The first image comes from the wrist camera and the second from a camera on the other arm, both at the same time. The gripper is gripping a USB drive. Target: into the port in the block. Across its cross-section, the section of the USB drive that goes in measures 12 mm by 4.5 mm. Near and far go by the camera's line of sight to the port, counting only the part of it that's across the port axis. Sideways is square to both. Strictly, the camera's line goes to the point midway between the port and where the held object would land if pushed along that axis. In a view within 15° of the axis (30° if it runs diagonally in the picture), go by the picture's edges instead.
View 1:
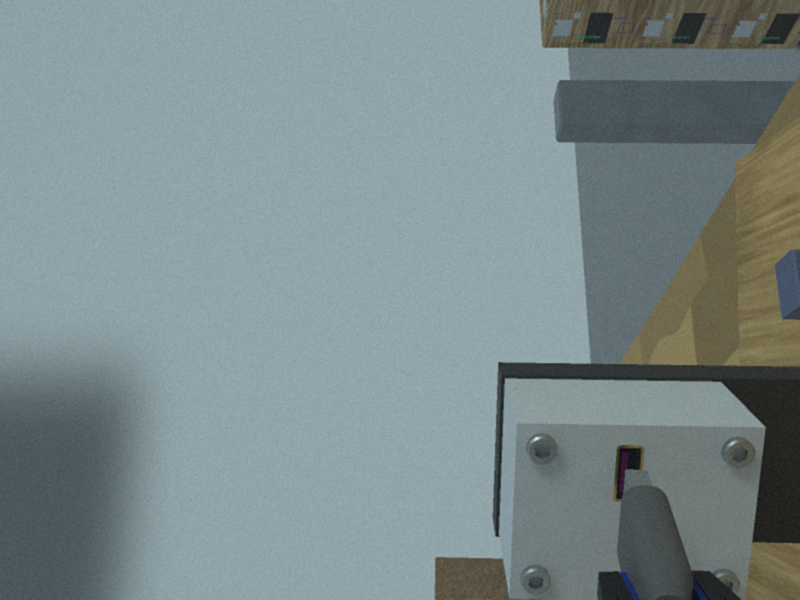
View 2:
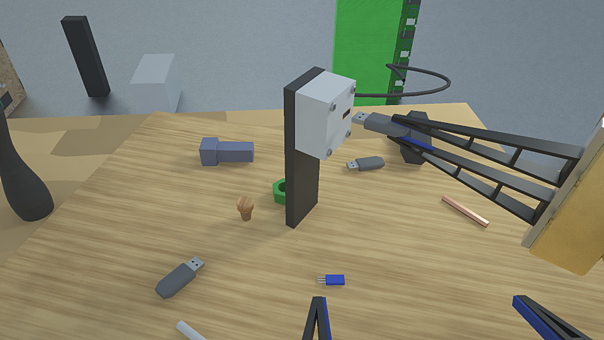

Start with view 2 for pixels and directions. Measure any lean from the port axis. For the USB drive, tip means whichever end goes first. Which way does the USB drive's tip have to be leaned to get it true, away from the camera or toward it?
Toward
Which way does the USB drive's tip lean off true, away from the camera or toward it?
Away
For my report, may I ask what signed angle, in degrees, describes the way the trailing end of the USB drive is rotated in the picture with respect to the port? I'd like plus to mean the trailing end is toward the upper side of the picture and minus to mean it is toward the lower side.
+4°
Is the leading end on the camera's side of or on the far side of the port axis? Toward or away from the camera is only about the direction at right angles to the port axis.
camera's side
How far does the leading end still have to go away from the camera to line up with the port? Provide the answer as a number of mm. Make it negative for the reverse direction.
1
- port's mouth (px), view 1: (628, 473)
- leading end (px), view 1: (634, 495)
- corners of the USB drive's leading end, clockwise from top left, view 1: (625, 468), (647, 470), (642, 522), (620, 520)
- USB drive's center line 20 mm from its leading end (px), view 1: (647, 548)
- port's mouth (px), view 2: (346, 113)
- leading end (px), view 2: (355, 116)
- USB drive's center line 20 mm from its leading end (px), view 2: (378, 122)
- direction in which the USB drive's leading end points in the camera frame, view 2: [-0.82, -0.30, 0.50]
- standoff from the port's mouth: 8 mm
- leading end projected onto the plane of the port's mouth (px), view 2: (345, 113)
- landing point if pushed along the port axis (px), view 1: (625, 477)
